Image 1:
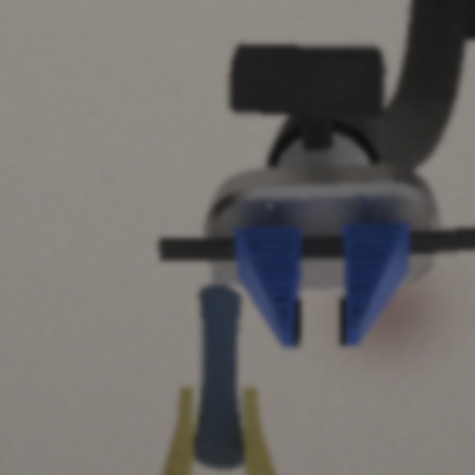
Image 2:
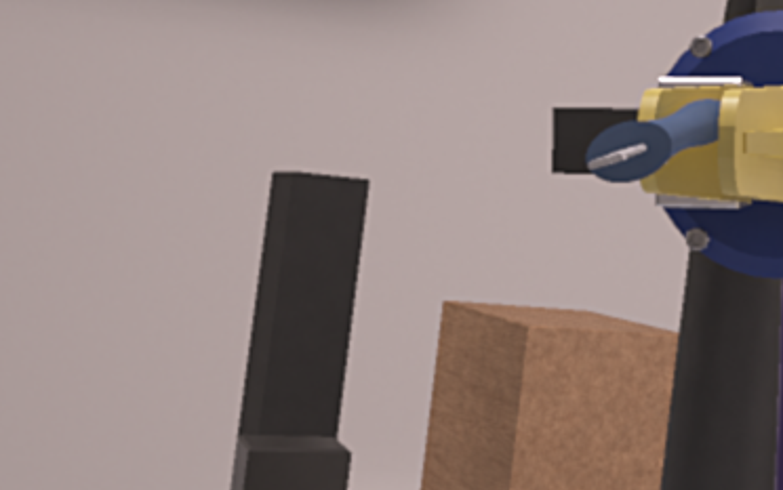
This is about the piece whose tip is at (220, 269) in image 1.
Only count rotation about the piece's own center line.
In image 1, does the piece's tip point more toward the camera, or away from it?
away
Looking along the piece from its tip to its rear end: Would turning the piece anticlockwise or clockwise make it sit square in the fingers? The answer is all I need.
clockwise
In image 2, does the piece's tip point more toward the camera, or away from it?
toward
